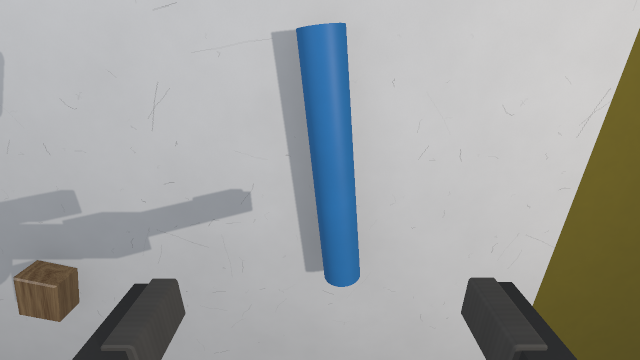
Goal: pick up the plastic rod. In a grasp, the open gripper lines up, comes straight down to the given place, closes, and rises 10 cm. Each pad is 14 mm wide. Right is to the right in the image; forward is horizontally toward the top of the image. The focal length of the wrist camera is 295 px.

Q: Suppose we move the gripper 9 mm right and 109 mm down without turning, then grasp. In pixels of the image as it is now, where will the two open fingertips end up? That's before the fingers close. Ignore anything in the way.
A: (264, 176) and (406, 176)

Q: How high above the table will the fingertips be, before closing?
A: 25 mm

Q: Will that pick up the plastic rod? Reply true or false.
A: false

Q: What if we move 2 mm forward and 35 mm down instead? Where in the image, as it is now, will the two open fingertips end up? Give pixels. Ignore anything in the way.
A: (215, 235) and (431, 234)

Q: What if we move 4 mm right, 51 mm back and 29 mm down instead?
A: (232, 330) and (425, 329)

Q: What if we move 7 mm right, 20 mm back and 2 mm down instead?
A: (213, 332) and (470, 332)
